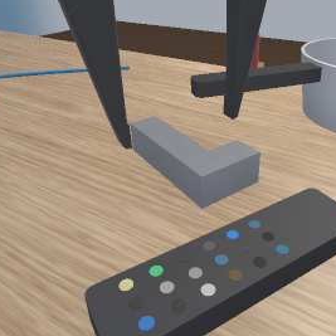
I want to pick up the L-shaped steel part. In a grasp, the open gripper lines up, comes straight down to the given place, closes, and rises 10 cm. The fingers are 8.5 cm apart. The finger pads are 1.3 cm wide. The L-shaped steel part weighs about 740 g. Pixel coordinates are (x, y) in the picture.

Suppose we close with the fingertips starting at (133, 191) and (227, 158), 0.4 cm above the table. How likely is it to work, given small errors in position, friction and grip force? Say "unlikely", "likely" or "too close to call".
too close to call
